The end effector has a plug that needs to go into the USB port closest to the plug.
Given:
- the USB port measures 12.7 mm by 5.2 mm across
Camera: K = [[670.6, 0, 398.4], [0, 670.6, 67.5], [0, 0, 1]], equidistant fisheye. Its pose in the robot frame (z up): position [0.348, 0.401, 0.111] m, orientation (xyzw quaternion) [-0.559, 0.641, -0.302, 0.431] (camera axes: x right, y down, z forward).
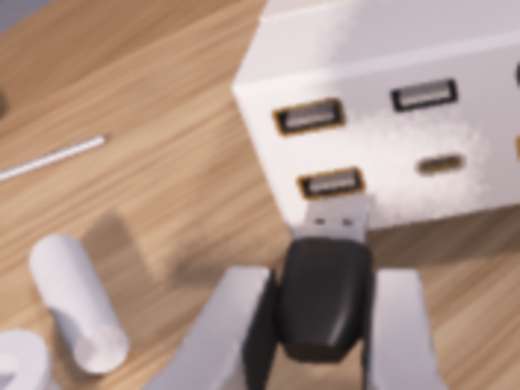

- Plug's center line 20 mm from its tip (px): (324, 287)

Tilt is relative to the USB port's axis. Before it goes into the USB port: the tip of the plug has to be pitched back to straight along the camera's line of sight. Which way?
Away from the lens

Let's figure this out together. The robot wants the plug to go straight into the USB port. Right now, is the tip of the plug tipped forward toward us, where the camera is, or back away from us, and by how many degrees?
Forward toward us, 6 degrees.

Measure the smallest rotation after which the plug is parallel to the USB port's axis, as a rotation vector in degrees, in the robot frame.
[0, 4, 4]
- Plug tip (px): (338, 209)
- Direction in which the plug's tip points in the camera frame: [0.05, -0.53, 0.84]

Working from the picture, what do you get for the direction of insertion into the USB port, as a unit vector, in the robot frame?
[1.00, 0.00, 0.00]
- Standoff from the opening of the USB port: 9.7 mm

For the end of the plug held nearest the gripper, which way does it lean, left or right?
left
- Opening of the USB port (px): (331, 183)

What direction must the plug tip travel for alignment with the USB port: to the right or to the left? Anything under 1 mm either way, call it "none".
Left

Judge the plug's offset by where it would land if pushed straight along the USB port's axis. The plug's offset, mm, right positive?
2.1 mm

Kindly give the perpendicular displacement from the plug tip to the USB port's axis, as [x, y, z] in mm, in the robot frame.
[0.0, 2.4, -0.4]

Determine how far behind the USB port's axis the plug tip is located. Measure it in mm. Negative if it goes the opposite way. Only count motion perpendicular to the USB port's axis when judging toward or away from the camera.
-1.3
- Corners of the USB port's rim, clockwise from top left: (298, 179), (357, 169), (363, 188), (306, 198)
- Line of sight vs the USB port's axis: 37°
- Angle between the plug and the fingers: 22°

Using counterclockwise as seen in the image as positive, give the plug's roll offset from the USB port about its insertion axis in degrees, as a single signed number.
-12

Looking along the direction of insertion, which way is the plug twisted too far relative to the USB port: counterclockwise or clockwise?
clockwise

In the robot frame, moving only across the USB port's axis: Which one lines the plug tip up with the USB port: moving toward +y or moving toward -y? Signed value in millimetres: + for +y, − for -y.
2.4
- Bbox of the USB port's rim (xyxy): [298, 169, 363, 198]
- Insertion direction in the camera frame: [0.00, -0.46, 0.89]
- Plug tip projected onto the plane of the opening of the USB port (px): (341, 180)
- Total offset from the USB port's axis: 2.5 mm
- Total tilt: 6°
